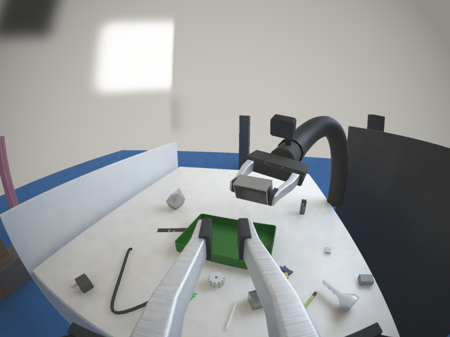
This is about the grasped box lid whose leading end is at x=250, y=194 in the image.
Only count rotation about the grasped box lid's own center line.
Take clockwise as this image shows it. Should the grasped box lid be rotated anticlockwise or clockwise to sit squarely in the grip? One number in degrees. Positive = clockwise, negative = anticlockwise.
7
